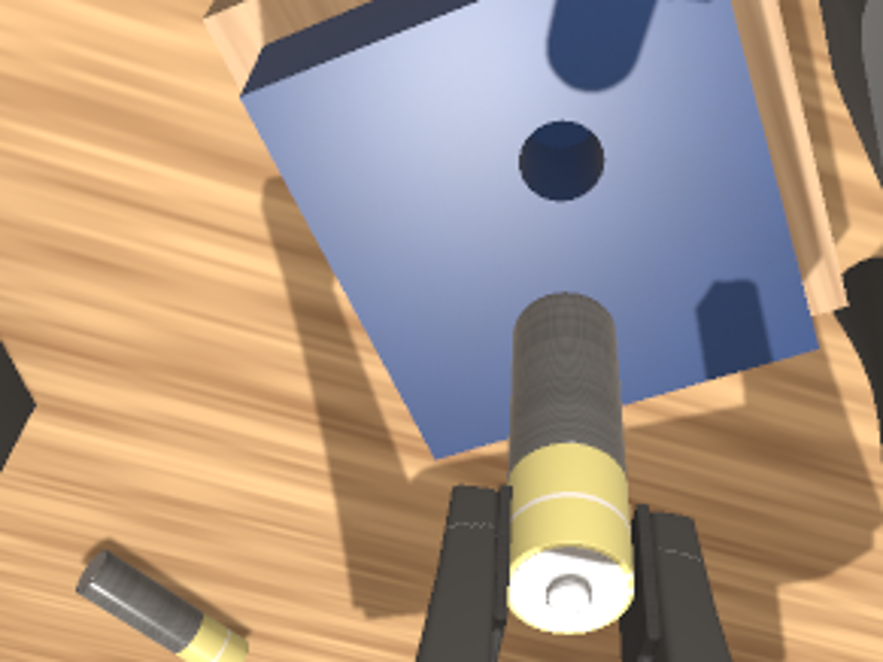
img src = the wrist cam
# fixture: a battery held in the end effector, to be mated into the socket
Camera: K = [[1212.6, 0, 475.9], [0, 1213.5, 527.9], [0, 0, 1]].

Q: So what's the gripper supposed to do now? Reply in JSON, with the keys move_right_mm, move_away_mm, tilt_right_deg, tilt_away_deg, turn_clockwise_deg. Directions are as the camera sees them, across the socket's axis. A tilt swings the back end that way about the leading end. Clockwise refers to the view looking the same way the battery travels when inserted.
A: {"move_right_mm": 0.0, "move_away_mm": 0.0, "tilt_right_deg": 0, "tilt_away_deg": 0, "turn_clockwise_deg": 0}
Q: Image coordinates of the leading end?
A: [564, 335]
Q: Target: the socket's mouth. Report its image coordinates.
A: [561, 162]
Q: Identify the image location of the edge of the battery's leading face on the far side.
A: [565, 377]
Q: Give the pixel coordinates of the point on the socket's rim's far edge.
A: [562, 201]
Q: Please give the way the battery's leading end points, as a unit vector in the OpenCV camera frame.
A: [0.04, -0.67, 0.74]
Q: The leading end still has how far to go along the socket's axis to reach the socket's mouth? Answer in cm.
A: 5.36 cm
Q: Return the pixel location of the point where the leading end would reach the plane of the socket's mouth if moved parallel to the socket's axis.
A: [561, 162]
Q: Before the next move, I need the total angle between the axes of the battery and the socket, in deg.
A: 0
